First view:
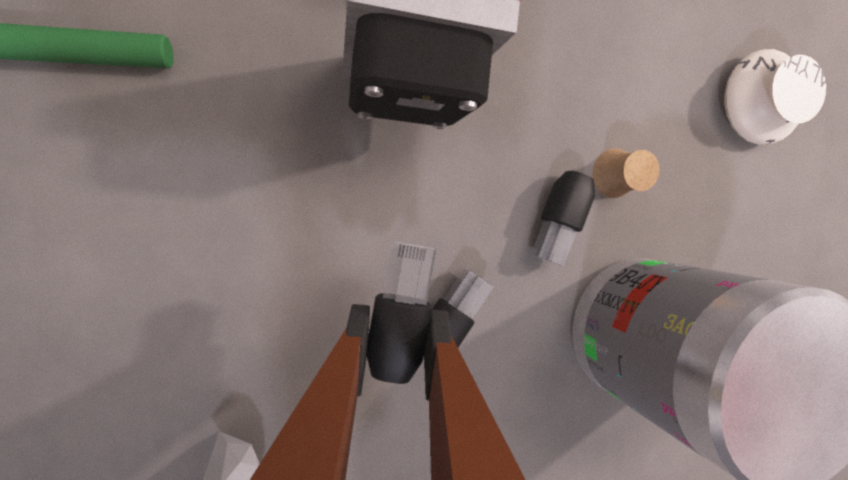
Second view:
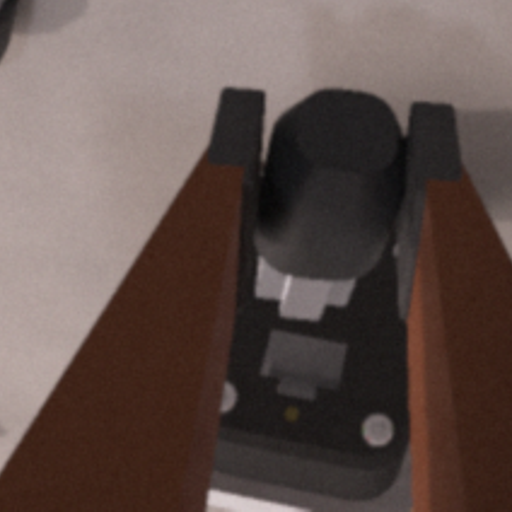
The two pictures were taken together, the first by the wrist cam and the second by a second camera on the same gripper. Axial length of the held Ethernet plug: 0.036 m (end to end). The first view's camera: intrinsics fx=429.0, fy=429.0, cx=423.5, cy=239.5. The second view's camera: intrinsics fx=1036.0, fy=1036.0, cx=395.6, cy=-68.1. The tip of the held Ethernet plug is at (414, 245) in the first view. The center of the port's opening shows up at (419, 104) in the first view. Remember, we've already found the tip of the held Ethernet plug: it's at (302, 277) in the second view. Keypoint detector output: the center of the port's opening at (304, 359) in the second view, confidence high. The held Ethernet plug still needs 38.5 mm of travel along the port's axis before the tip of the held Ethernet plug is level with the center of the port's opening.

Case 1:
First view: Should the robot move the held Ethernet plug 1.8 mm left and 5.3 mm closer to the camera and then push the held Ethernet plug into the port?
No. That move goes the wrong way. Swing the held Ethernet plug's tail end 5 degrees right, pivoting on its tip. Twist it 8 degrees clockwise, as seen from its tail end. Move the held Ethernet plug 1.8 mm left and 5.3 mm farther from the camera. Then push it straight in.
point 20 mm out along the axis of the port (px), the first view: (413, 177)
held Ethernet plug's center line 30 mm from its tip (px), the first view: (394, 354)
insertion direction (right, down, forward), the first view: [0.09, -0.99, -0.06]
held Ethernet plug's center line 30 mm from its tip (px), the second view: (338, 158)
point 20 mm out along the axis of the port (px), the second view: (310, 302)
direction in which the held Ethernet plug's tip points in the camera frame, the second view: [-0.20, 0.67, 0.71]
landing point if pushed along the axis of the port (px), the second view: (291, 393)
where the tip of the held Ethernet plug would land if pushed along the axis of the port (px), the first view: (427, 100)
